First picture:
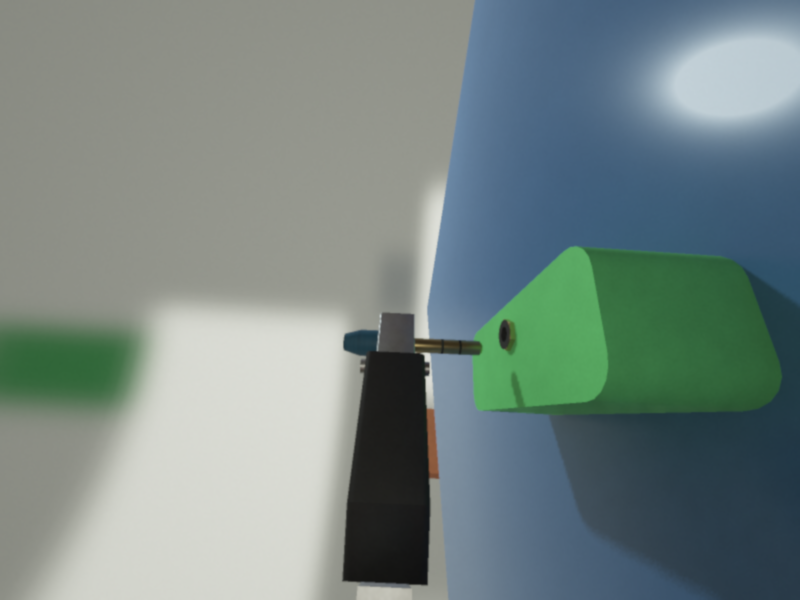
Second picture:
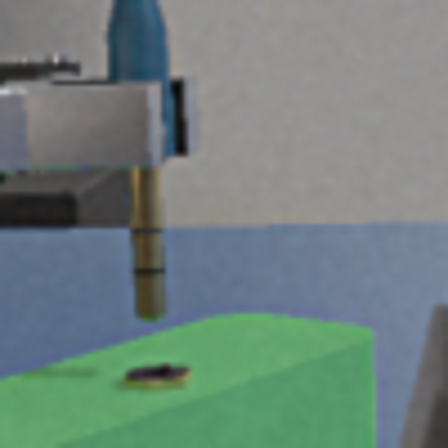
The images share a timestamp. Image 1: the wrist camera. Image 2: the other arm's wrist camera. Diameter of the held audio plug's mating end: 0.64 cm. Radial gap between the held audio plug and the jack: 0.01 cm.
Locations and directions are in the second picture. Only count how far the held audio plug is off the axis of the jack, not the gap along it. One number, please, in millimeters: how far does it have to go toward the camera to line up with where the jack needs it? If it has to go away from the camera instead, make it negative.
+7 mm
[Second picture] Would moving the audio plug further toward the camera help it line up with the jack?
Yes
